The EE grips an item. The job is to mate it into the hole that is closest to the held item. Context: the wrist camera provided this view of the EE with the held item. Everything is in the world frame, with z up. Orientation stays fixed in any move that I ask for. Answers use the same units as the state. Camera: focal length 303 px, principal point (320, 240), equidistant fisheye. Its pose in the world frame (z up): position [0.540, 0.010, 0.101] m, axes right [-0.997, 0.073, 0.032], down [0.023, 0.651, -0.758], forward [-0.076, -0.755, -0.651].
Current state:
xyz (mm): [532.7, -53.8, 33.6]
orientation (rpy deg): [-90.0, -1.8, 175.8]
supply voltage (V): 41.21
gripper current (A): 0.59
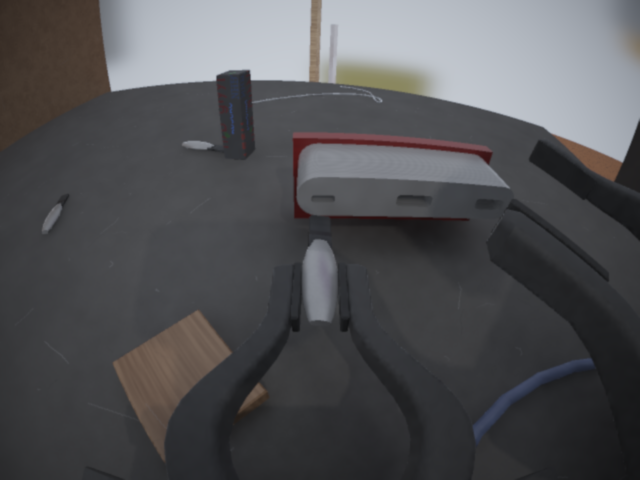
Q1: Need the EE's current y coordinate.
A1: -53.8
